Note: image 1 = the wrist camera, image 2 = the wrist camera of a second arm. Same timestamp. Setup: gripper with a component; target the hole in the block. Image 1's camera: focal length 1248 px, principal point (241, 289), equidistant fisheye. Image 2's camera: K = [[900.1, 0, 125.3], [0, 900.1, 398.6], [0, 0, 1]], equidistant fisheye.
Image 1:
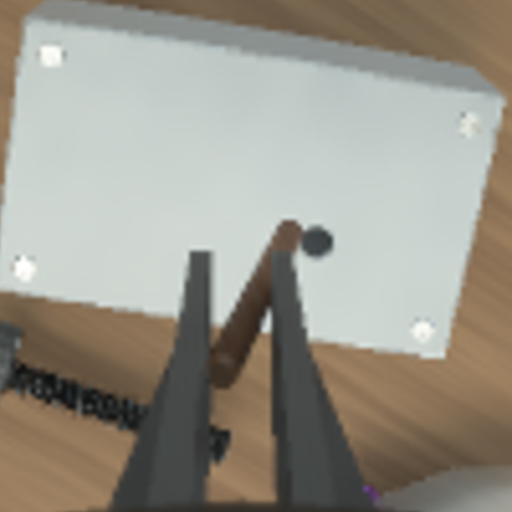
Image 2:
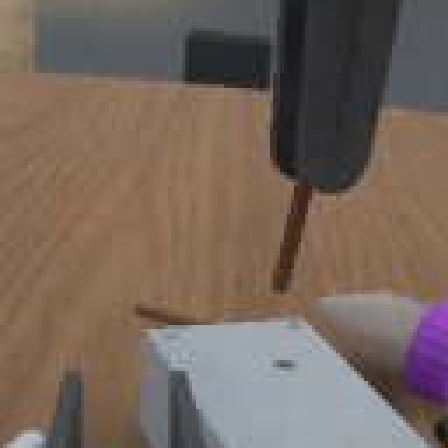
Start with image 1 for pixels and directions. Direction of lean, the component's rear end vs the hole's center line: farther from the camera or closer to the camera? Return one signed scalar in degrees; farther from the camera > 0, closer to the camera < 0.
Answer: -3
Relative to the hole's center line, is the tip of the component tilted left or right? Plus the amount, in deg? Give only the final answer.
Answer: 10° right
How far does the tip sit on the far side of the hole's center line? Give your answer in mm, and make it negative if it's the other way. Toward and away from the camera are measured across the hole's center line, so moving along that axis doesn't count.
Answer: -10.6
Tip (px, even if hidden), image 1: (290, 231)
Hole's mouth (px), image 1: (317, 242)
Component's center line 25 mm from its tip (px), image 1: (264, 282)
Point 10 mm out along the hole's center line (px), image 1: (320, 261)
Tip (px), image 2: (279, 290)
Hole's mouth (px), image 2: (285, 364)
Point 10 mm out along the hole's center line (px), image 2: (290, 330)
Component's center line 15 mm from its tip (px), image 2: (291, 237)
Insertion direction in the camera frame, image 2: [-0.05, 0.87, 0.49]
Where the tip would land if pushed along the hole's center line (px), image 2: (266, 379)
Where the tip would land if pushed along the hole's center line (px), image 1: (285, 188)
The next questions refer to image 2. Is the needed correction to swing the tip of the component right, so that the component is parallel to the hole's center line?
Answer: Yes
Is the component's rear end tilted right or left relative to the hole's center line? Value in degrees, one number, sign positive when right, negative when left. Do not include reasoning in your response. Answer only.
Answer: 5
